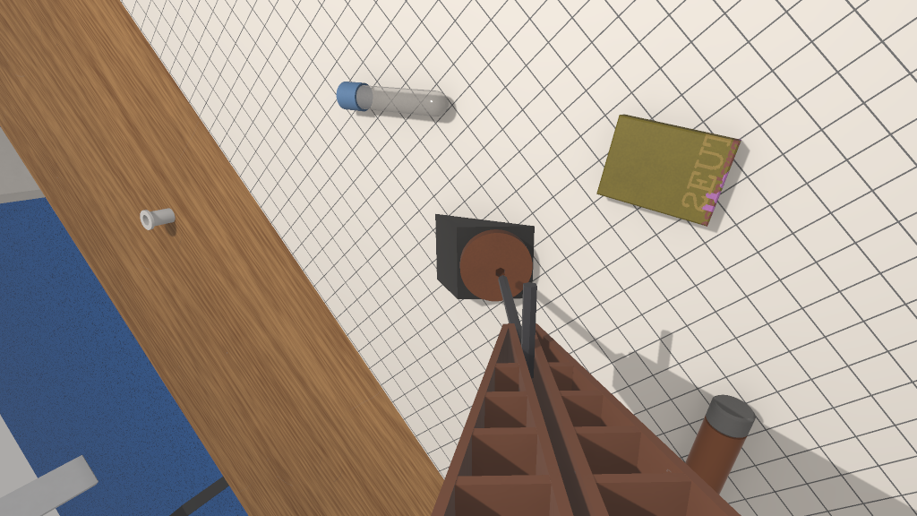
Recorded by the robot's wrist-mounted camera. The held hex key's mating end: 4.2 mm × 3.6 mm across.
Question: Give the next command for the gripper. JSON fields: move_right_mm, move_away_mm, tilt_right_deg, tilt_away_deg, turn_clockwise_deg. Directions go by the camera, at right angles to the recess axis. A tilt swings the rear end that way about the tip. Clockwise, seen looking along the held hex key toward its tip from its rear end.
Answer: {"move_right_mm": -0.2, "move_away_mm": 0.1, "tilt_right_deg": 0, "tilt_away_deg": 0, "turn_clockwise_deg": 0}
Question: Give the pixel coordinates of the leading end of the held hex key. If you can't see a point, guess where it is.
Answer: x=502, y=279
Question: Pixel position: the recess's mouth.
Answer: x=500, y=272
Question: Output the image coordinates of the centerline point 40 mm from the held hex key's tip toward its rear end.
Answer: x=513, y=317
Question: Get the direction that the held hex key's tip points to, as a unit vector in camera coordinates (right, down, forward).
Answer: [-0.01, -0.30, 0.95]
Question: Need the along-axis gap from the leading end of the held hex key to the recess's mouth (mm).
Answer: 8.7 mm
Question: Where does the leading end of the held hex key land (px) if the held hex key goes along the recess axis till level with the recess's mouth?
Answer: x=500, y=272
